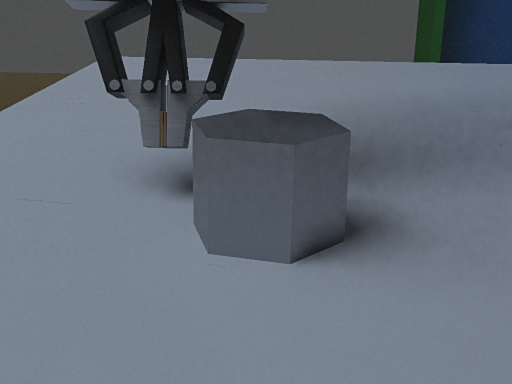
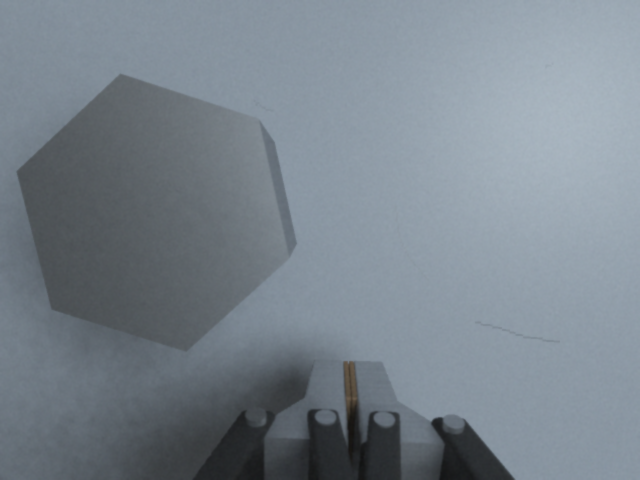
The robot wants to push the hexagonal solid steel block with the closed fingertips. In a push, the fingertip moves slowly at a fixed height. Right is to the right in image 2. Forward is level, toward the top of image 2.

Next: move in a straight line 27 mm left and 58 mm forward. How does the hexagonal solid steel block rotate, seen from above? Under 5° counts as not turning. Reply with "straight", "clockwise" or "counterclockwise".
counterclockwise
